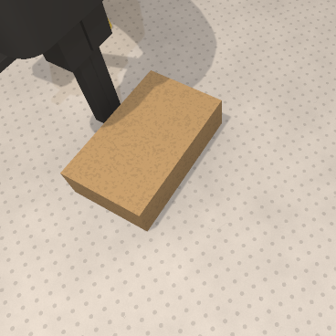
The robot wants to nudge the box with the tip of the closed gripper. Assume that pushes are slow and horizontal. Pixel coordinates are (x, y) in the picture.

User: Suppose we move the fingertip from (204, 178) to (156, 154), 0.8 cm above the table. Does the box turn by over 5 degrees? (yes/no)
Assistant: no
